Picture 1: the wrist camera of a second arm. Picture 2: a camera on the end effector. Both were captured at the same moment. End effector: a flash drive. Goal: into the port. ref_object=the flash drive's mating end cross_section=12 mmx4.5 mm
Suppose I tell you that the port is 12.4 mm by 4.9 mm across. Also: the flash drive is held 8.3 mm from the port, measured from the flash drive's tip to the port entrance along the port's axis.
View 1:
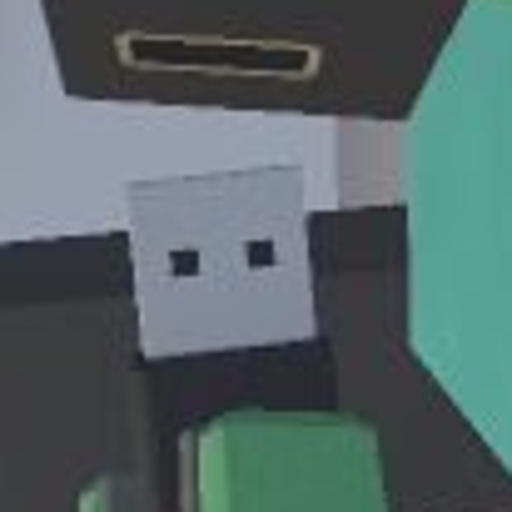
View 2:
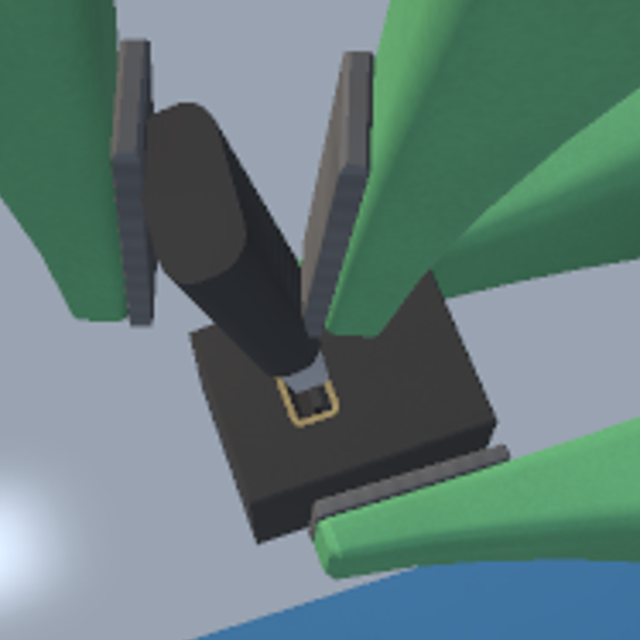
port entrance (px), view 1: [218, 55]
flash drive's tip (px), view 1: [210, 173]
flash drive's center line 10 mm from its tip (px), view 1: [225, 318]
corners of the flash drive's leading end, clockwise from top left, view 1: [123, 183], [290, 164], [301, 163], [126, 183]
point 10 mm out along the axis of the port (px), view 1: [208, 197]
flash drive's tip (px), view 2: [299, 342]
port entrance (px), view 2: [300, 375]
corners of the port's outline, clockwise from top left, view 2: [268, 342], [303, 330], [333, 409], [298, 421]
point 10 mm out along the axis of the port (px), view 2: [299, 335]
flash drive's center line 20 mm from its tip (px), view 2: [261, 291]
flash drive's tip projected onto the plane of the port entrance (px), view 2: [300, 375]
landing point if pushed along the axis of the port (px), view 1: [218, 55]

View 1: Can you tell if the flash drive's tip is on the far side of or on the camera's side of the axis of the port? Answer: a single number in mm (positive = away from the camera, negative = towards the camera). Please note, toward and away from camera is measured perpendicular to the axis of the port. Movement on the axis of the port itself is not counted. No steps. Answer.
0.0

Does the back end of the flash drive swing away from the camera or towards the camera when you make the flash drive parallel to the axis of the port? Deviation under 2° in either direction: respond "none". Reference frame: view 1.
towards

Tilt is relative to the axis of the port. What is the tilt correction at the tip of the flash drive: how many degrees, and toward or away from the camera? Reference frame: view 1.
15° away from the camera

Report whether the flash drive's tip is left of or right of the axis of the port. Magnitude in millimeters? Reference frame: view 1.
0.0 mm

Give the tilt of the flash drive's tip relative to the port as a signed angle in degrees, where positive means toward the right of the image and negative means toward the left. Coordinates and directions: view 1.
-10°

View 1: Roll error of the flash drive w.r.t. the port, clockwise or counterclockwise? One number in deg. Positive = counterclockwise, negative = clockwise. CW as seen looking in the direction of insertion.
-5

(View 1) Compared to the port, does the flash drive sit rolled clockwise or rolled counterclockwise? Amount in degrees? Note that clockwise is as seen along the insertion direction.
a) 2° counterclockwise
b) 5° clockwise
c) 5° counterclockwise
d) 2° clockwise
b

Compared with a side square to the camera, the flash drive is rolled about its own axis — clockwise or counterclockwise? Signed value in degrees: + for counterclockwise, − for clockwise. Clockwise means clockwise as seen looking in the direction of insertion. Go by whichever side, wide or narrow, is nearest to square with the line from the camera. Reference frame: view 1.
-6

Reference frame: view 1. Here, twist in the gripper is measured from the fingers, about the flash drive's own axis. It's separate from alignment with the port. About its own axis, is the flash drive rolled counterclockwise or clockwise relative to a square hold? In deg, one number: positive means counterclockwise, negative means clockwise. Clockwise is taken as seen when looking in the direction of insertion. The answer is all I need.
20

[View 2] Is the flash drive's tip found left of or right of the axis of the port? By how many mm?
0.0 mm
